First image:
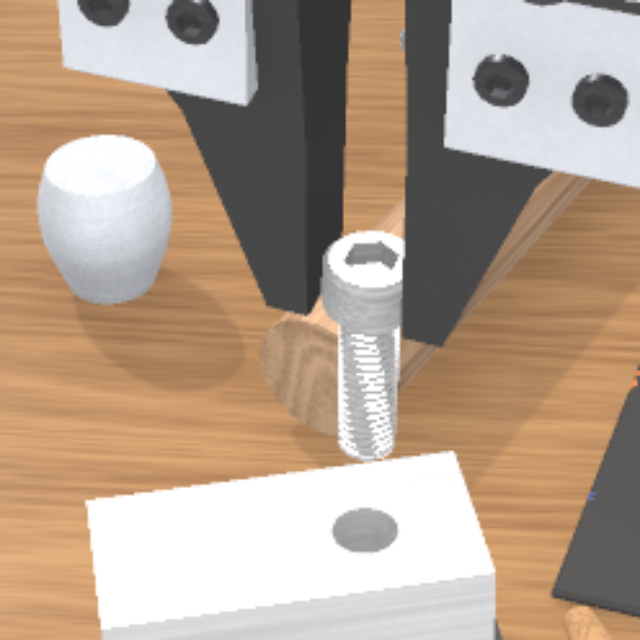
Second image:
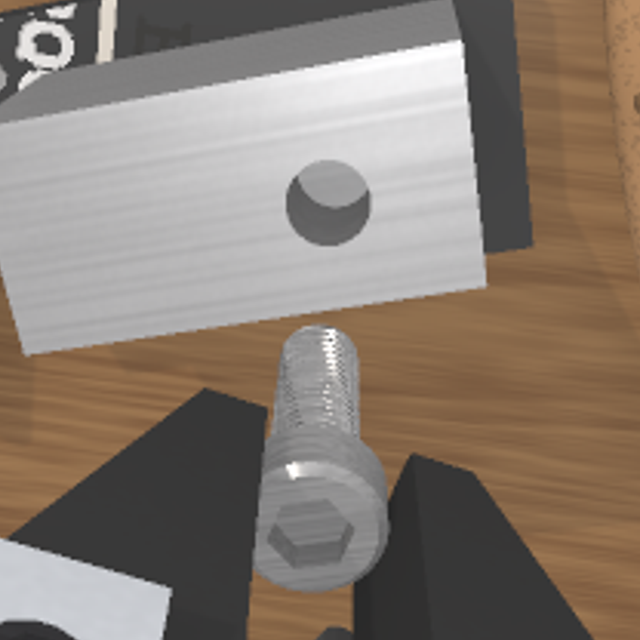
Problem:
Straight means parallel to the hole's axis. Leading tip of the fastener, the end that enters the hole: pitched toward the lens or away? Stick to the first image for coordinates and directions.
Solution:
Away
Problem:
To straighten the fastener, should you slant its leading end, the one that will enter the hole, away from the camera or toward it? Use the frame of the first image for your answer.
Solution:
toward
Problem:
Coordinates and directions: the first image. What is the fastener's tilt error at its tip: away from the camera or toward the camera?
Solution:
The tip is off by 5° away from the camera.
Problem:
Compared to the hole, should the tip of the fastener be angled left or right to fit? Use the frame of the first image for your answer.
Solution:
Right.
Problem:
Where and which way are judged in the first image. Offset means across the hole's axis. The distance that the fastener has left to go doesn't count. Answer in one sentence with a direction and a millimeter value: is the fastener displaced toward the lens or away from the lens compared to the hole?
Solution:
It is displaced 7 mm toward the lens.
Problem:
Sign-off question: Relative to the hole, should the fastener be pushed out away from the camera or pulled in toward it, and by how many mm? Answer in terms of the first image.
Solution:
Out away from the camera, 7 mm
